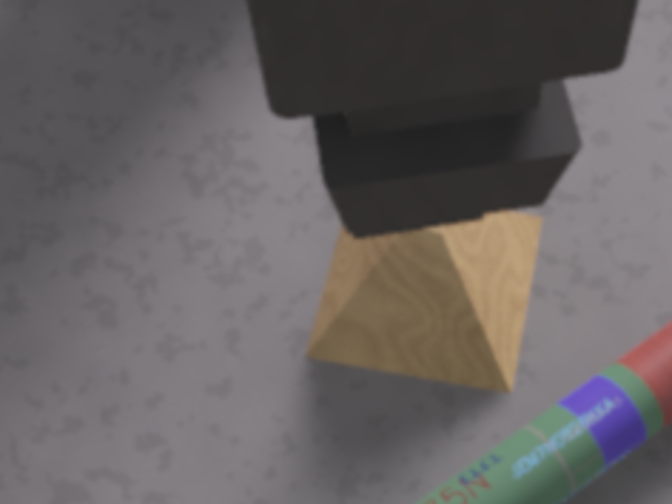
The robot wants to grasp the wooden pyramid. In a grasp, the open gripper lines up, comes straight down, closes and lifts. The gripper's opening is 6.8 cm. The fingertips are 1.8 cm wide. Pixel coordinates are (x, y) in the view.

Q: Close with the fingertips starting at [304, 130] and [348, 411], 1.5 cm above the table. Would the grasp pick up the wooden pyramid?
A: No
